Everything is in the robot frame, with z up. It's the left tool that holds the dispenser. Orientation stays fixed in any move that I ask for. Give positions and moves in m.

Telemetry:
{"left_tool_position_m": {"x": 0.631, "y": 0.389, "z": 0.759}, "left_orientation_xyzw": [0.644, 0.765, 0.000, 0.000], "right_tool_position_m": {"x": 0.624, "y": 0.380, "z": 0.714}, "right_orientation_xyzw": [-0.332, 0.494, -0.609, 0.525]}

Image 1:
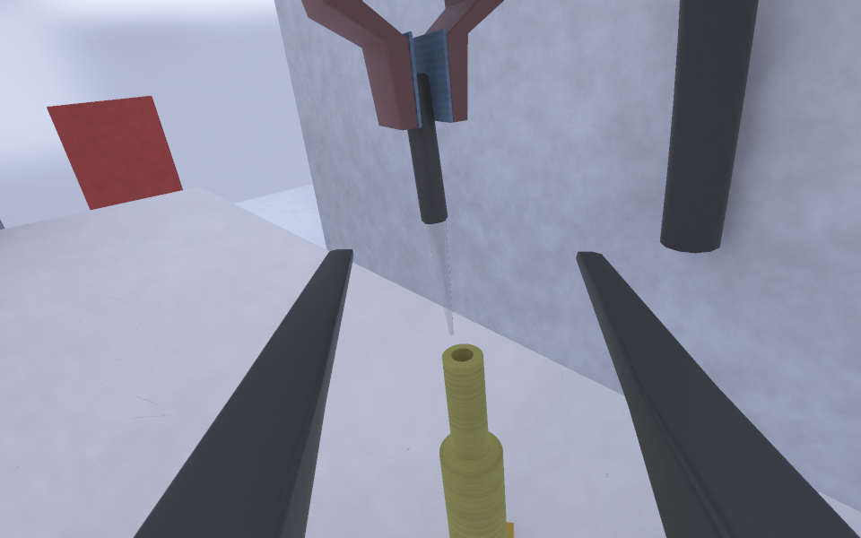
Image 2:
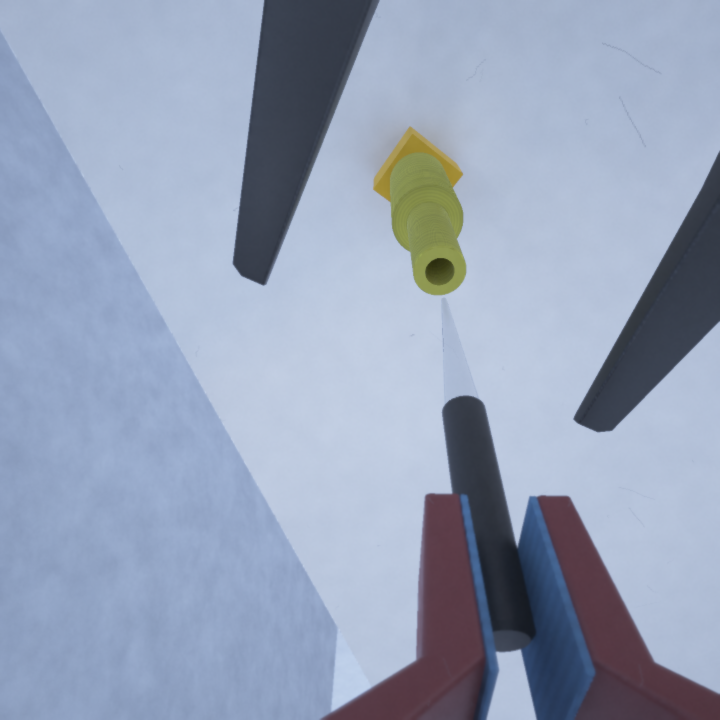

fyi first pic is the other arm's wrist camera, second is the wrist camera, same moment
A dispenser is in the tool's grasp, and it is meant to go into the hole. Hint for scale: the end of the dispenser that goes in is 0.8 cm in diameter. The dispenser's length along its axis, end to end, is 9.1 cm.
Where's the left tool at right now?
{"x": 0.631, "y": 0.389, "z": 0.759}
